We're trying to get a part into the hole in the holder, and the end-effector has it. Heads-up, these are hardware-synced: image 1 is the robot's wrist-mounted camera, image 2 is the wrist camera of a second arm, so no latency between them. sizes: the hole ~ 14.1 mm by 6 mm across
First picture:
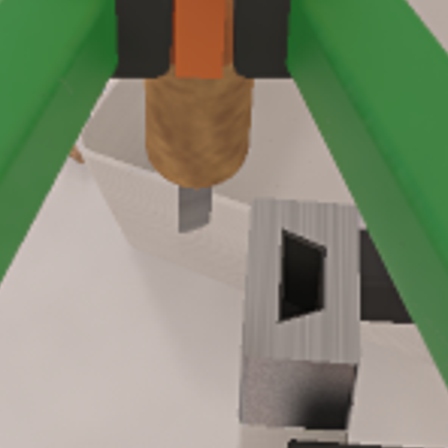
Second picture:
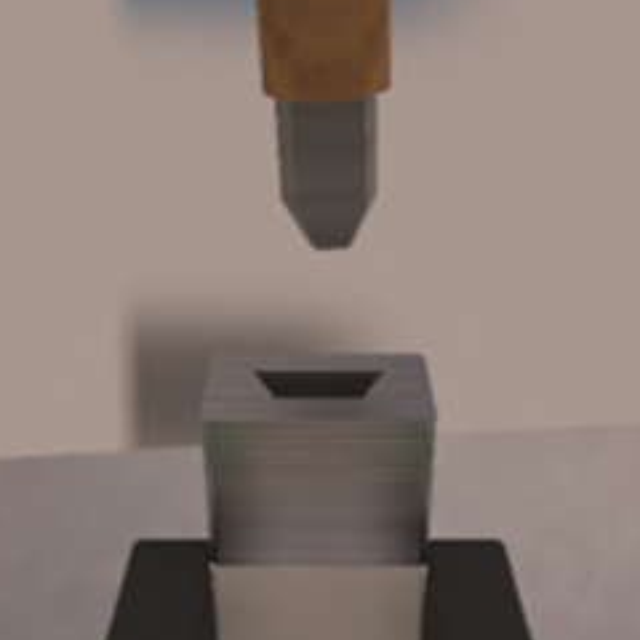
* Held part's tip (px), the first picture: (195, 216)
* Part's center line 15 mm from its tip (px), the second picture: (327, 122)

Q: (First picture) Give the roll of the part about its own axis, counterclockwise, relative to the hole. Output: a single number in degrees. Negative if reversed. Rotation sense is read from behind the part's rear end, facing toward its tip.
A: 3.5

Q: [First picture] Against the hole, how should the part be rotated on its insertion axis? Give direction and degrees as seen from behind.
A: Clockwise 3.5°
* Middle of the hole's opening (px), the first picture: (302, 275)

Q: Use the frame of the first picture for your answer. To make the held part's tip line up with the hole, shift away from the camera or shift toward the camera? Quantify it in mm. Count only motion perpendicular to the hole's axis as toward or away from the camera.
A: 2 mm toward

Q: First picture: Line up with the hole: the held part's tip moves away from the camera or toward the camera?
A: Toward

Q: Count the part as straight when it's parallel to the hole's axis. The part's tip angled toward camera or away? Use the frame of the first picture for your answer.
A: away

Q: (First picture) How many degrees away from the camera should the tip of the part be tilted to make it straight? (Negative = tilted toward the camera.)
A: -2.4°
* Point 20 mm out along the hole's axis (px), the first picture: (310, 196)
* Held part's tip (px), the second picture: (332, 247)
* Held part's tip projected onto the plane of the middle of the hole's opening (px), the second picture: (331, 327)
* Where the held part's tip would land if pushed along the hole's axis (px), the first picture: (195, 257)
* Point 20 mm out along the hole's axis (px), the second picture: (318, 213)
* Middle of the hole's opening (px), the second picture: (318, 384)
